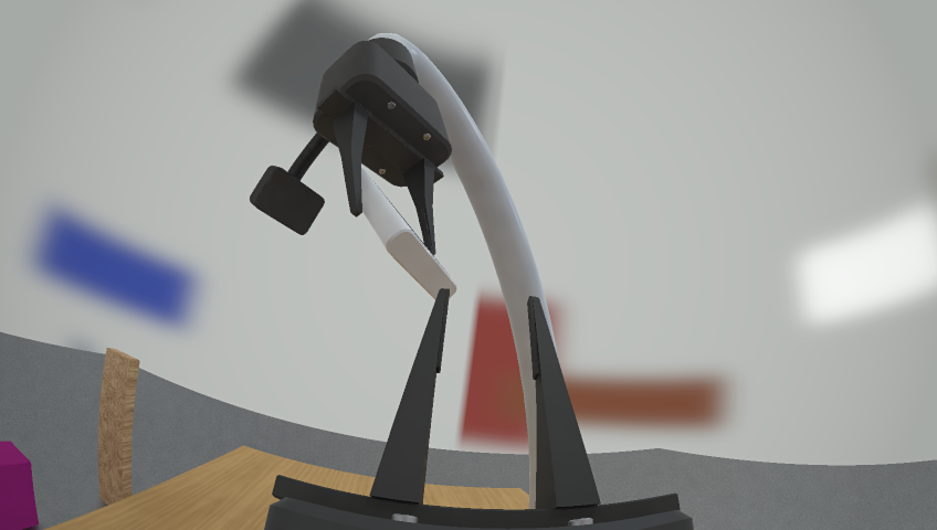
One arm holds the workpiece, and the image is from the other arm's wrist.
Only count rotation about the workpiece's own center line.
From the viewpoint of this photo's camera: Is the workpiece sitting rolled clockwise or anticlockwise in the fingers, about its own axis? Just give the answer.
clockwise
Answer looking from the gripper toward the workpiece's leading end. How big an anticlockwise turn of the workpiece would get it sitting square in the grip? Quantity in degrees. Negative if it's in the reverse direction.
-14.8
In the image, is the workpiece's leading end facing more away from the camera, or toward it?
toward
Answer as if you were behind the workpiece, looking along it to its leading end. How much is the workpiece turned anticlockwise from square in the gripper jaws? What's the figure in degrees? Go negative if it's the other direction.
+14.8
